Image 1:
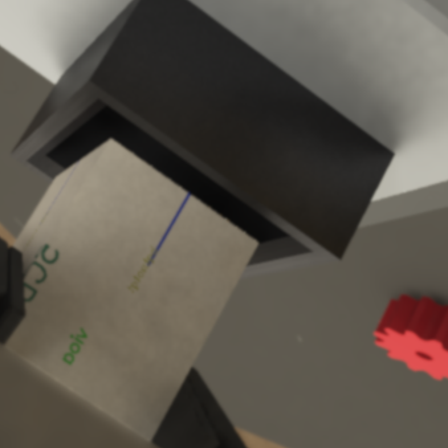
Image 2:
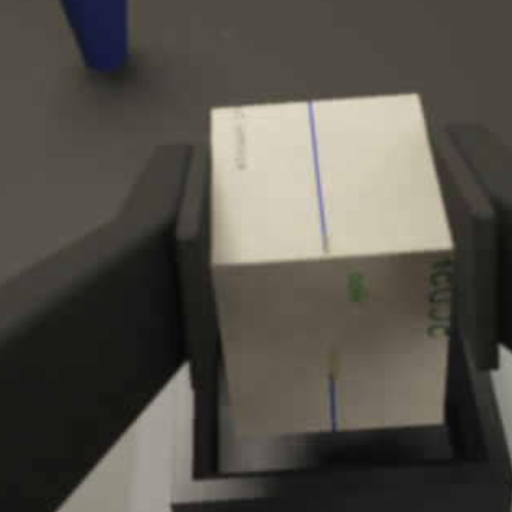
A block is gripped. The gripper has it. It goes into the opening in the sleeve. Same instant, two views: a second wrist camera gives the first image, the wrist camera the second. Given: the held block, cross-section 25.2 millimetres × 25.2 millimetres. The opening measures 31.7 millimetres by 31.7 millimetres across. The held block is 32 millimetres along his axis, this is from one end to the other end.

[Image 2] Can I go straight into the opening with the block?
Yes. It's lined up and straight, so push it straight in.
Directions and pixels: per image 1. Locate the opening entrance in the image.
(153, 201)
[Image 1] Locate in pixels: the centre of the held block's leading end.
(149, 206)
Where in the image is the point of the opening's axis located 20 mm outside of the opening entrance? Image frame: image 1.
(88, 312)
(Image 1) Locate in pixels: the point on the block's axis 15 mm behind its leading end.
(100, 290)
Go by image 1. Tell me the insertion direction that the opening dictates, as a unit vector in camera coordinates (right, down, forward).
[0.52, -0.82, 0.24]
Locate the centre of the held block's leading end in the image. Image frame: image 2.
(330, 346)
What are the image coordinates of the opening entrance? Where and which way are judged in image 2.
(327, 348)
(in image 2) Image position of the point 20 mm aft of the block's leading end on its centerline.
(325, 242)
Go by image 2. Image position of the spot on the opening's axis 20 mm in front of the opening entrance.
(323, 246)
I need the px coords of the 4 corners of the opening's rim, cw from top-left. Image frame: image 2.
(209, 265), (428, 250), (469, 447), (208, 465)
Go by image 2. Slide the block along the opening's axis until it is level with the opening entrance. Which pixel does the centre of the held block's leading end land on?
(330, 352)
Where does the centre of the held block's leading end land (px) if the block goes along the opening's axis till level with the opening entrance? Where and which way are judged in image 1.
(153, 199)
